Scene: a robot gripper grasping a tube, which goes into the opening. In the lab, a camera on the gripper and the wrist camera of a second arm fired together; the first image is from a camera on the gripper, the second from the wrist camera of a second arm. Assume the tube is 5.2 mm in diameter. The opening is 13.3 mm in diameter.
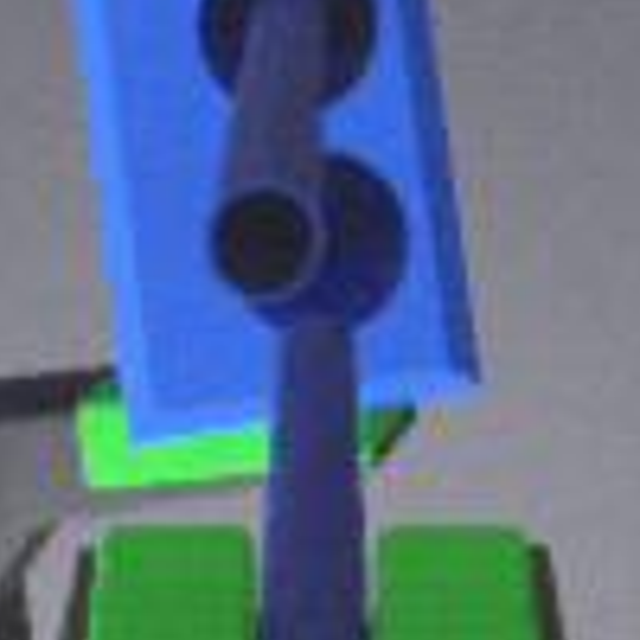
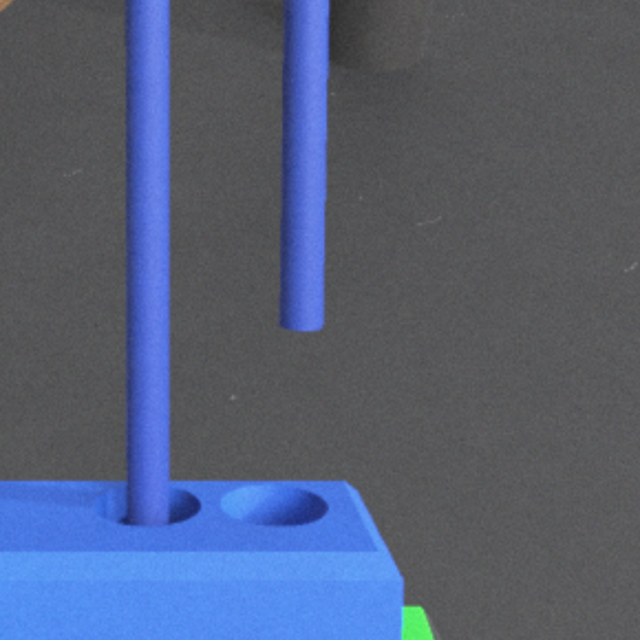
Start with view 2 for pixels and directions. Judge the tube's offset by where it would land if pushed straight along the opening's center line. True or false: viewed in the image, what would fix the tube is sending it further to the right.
False
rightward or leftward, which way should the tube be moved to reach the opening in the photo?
leftward
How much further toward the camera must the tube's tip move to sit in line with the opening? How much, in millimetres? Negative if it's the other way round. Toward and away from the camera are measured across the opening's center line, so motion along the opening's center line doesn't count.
-0.1
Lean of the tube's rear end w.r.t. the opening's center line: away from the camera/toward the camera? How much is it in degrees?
0°
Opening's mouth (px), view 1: x=317, y=243
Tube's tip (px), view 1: x=315, y=355
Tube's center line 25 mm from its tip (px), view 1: x=314, y=454
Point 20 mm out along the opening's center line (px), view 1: x=317, y=299
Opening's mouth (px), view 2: x=274, y=504
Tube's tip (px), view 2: x=300, y=326
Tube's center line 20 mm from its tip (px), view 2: x=303, y=161
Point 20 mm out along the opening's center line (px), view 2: x=275, y=346
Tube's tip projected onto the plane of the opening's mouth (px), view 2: x=298, y=506
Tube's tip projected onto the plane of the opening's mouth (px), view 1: x=316, y=286
